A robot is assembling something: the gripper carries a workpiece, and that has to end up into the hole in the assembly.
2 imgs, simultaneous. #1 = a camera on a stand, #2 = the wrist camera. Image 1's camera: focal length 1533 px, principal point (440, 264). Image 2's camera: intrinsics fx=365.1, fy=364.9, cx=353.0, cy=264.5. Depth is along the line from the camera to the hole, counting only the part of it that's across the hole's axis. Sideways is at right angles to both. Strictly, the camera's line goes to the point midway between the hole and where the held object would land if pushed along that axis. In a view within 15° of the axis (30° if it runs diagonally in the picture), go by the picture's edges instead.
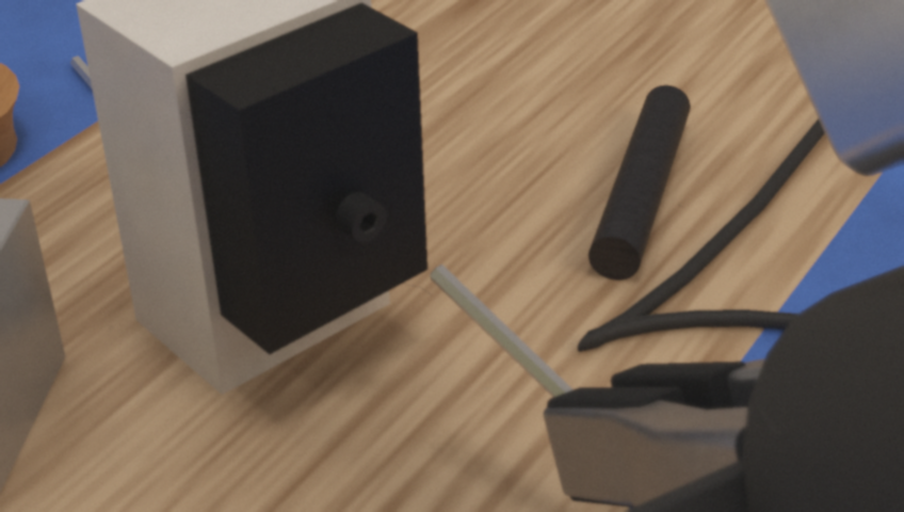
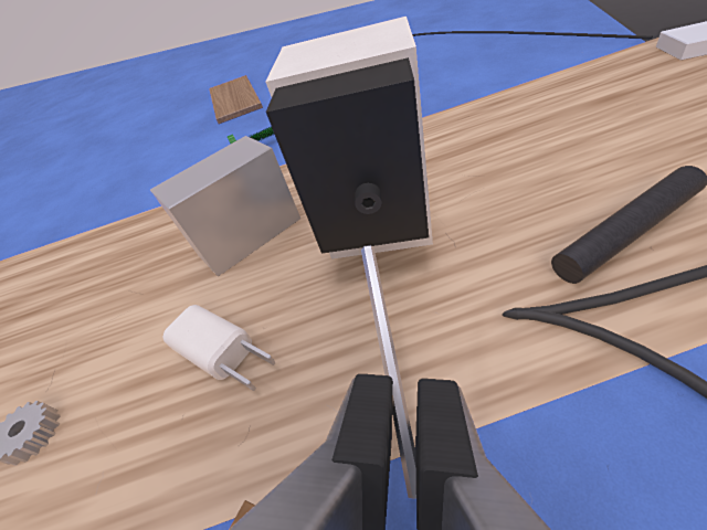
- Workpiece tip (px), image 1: (435, 271)
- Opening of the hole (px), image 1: (369, 222)
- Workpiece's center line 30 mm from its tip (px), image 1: (530, 362)
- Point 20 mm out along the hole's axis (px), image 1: (424, 260)
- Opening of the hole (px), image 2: (368, 203)
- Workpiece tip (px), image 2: (367, 248)
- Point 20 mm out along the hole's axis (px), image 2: (368, 238)
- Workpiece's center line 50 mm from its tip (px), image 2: (398, 404)
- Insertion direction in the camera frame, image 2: [0.02, -0.72, 0.69]
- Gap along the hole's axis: 24 mm
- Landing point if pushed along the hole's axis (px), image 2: (366, 204)
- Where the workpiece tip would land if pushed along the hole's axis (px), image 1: (367, 224)
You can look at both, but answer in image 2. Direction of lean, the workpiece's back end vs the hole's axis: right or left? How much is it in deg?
Right, 9 degrees
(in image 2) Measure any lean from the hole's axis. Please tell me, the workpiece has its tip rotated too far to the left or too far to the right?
Too far to the left.
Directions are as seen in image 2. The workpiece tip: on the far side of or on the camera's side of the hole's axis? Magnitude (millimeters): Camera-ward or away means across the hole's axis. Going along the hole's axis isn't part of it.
0 mm
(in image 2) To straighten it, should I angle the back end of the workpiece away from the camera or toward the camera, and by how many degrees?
Toward the camera, 20 degrees
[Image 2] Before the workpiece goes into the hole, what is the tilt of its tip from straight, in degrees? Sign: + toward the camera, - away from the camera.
+20°
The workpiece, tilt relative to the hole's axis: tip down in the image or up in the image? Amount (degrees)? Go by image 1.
Up, 9 degrees
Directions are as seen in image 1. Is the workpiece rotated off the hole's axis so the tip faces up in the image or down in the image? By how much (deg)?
Up, 9 degrees
